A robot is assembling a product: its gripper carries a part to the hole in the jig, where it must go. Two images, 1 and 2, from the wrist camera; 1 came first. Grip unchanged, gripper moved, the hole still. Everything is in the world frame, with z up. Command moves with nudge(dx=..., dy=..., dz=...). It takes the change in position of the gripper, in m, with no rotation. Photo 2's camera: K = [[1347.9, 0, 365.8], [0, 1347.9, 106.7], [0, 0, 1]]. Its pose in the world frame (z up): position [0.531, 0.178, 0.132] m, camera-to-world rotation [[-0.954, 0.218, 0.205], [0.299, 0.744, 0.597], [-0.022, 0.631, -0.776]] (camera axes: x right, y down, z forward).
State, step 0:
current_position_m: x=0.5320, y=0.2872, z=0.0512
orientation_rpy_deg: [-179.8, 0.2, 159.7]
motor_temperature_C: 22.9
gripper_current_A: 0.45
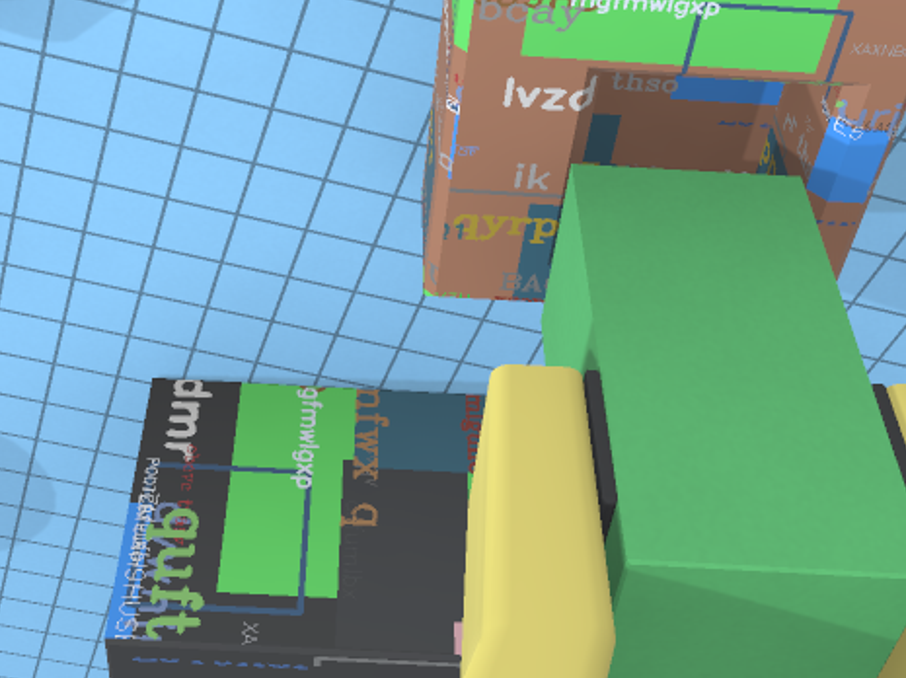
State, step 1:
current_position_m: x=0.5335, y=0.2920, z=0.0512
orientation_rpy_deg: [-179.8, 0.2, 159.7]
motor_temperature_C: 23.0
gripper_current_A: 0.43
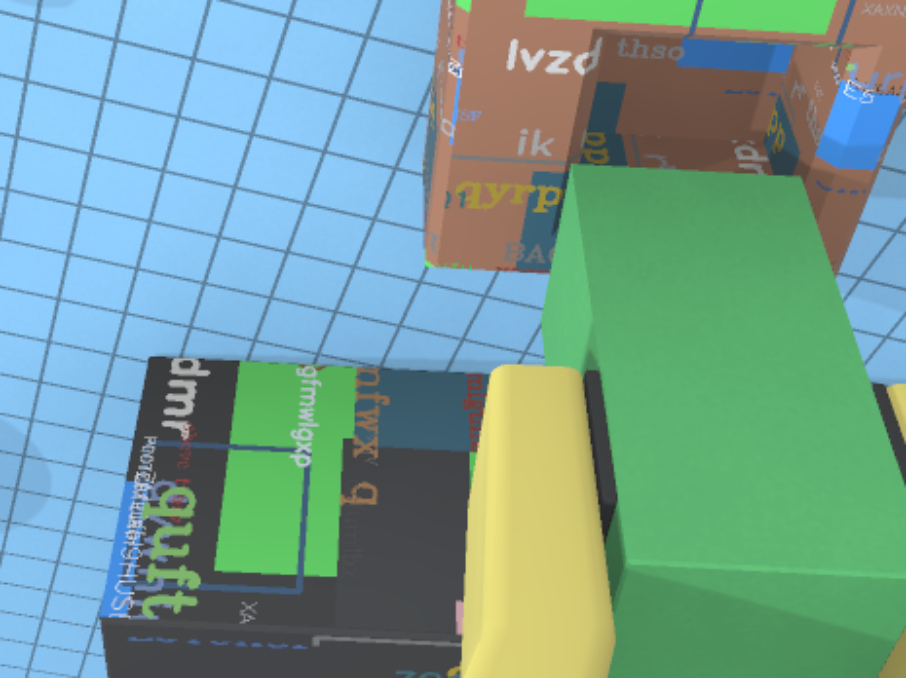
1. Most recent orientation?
[-179.8, 0.2, 159.7]
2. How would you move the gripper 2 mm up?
nudge(dx=0.0000, dy=0.0000, dz=0.0020)
